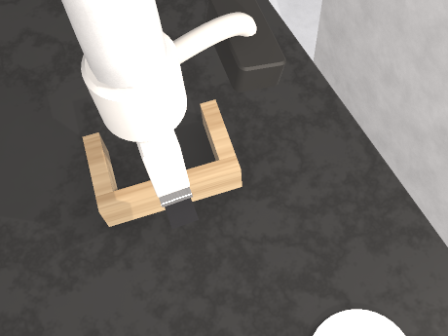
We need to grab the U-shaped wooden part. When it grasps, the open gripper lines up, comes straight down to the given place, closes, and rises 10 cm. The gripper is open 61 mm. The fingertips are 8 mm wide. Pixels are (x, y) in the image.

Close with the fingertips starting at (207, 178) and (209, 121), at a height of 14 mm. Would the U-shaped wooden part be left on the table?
Yes.
